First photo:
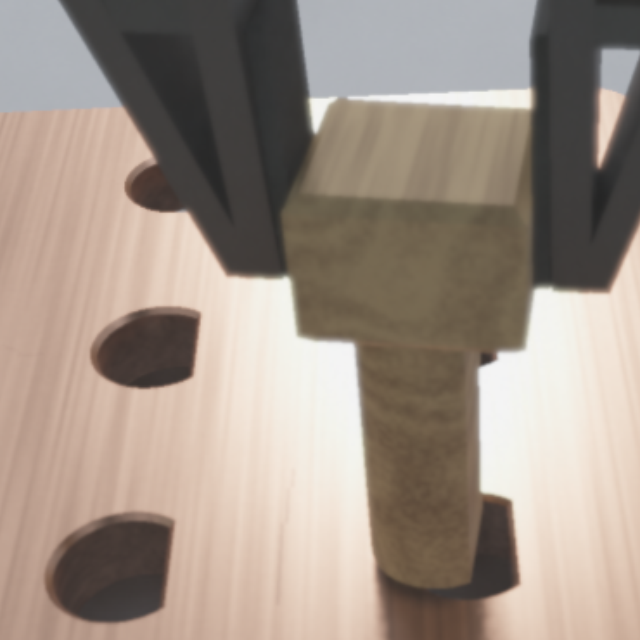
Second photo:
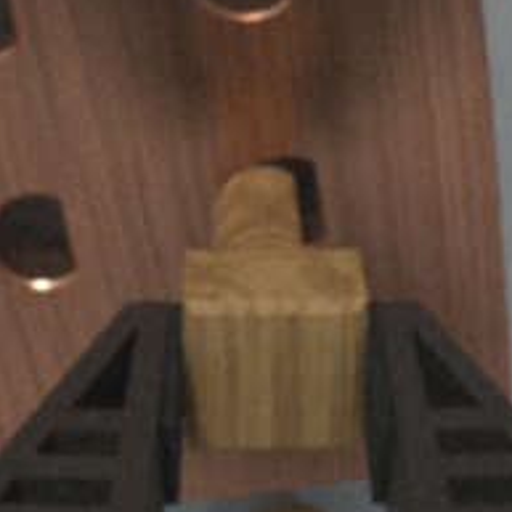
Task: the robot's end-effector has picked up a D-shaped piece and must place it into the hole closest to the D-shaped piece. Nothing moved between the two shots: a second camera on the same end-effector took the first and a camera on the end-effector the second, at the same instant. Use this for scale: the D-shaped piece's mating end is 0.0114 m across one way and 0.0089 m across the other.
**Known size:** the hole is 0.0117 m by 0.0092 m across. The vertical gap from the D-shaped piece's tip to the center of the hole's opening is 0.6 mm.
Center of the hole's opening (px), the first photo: (470, 543)
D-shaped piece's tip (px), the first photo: (438, 541)
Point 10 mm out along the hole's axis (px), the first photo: (465, 457)
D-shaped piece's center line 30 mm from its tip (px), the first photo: (424, 226)
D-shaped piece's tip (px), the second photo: (264, 213)
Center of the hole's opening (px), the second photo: (287, 206)
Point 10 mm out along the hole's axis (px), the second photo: (290, 252)
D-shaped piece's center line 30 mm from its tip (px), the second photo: (272, 349)
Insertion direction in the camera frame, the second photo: [0.00, -0.43, 0.90]
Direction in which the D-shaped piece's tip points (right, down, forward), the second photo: [-0.02, -0.36, 0.93]
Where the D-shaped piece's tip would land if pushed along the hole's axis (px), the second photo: (264, 210)
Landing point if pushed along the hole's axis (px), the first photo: (438, 546)

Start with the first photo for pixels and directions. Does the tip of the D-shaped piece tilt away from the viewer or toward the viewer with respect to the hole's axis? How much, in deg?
Toward, 4 degrees

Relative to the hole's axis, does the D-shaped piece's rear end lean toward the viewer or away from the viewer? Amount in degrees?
Away, 4 degrees

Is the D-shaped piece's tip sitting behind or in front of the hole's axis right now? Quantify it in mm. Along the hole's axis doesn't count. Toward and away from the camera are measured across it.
In front, 0.1 mm

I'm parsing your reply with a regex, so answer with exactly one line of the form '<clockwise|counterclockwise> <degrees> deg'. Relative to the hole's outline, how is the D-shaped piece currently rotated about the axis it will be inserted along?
clockwise 9 deg

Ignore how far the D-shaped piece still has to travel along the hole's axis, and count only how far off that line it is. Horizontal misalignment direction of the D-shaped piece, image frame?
left

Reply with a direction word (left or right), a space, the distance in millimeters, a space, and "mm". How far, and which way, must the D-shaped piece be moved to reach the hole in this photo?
right 2.7 mm

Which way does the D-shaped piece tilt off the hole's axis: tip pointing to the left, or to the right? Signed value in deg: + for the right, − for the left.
-2

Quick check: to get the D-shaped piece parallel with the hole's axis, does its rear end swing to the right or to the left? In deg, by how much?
Left, 2 degrees

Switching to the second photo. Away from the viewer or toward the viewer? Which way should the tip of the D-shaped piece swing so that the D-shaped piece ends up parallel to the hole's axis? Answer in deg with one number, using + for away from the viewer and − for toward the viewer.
-4

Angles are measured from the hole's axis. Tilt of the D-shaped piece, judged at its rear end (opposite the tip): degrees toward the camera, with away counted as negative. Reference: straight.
4°
